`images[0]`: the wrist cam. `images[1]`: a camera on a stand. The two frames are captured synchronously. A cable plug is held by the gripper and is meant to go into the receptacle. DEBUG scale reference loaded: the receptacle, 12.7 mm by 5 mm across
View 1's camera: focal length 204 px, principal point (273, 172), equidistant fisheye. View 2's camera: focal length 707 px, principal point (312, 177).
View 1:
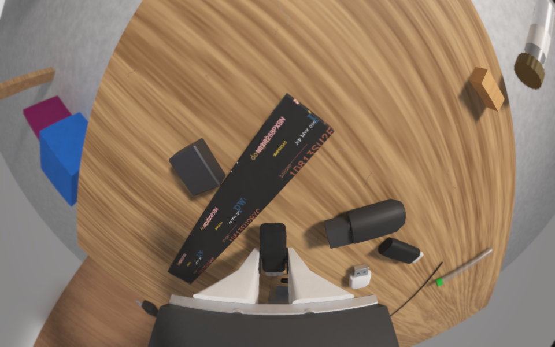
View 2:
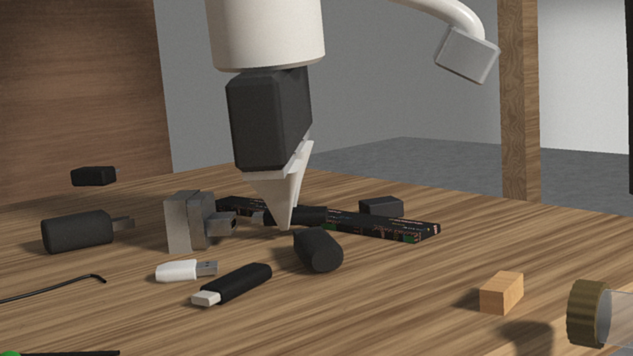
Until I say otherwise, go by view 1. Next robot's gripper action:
Roll the cable plug 5° clockwise, as seen from its rear end. Shift the cable plug 11.3 mm right. Then guide it straight in.

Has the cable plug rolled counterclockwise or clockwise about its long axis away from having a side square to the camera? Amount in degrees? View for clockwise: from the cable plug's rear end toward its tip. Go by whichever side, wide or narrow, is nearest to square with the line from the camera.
2° clockwise
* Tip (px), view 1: (274, 273)
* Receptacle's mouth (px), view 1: (289, 280)
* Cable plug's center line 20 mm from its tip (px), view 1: (273, 257)
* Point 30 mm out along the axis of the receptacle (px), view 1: (291, 258)
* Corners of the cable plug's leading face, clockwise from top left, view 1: (265, 270), (282, 270), (282, 275), (265, 275)
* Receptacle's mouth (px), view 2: (233, 223)
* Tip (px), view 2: (253, 217)
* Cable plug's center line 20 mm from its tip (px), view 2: (283, 216)
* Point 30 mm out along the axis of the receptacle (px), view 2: (280, 221)
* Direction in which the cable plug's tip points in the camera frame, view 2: [-0.99, 0.05, 0.12]
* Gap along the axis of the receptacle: 10.2 mm
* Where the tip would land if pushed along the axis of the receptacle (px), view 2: (237, 218)
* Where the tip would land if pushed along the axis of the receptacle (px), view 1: (274, 280)
